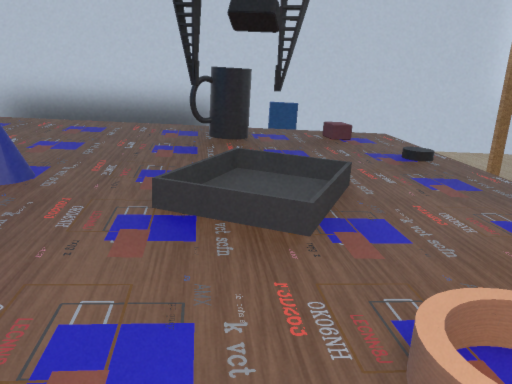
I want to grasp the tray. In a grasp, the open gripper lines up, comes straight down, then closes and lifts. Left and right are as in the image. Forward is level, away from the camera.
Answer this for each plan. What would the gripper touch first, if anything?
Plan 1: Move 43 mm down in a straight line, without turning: Nothing
